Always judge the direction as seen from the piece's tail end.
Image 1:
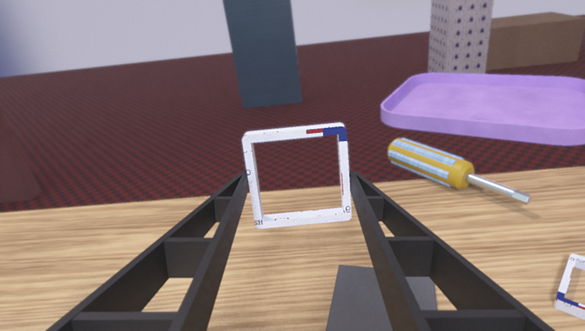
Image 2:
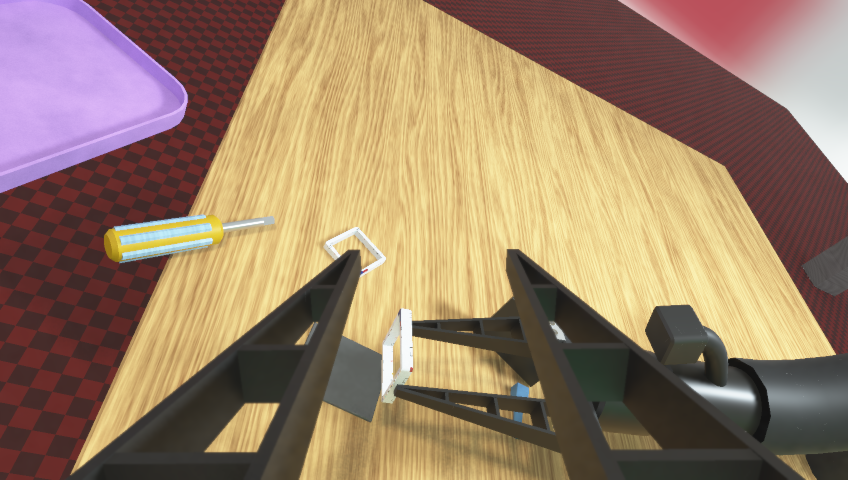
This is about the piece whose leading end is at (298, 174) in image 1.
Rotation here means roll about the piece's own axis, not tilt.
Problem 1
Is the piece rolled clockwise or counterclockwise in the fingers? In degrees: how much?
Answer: Counterclockwise, 5 deg
